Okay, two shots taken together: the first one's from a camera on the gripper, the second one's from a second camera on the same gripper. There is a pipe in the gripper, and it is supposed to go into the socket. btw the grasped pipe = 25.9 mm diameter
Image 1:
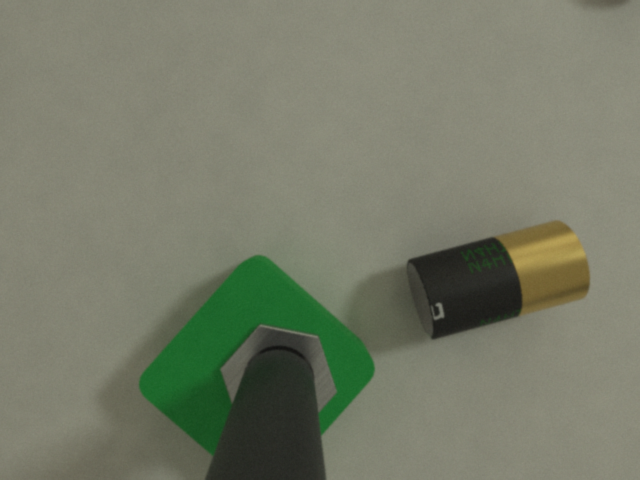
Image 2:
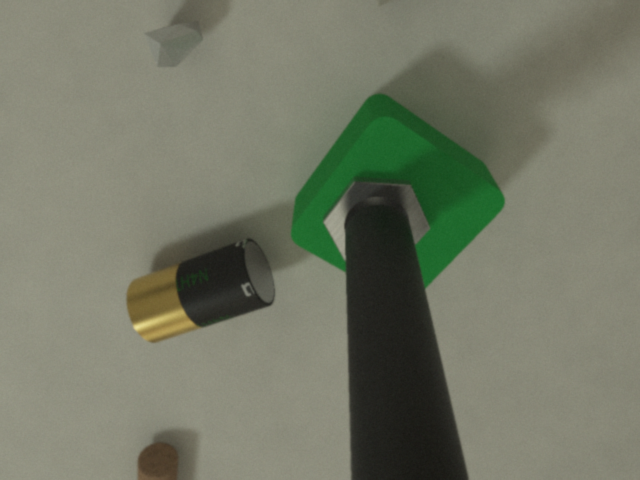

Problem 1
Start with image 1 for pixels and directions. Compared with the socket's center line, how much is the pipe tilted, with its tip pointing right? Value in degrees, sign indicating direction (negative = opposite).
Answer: 0
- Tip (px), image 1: (277, 386)
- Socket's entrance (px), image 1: (278, 381)
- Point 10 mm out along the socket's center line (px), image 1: (277, 389)
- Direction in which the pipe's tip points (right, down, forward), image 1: [-0.04, -0.02, 1.00]
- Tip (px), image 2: (377, 234)
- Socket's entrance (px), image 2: (376, 225)
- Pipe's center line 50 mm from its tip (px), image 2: (388, 318)
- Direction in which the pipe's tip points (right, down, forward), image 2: [0.03, -0.53, 0.85]
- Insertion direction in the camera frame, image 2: [0.02, -0.53, 0.85]
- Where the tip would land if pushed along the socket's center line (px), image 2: (376, 225)
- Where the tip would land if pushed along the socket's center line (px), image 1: (278, 381)
